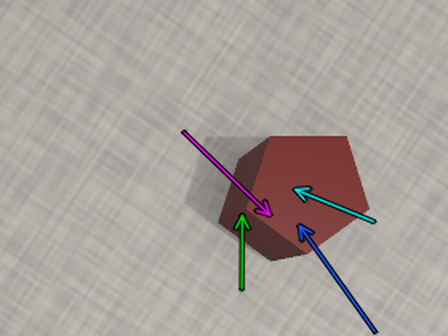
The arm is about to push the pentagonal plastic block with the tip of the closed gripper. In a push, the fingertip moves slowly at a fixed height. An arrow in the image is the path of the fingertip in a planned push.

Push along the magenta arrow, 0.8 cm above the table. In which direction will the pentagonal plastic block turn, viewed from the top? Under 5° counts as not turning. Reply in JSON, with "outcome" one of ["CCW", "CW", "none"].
{"outcome": "CCW"}
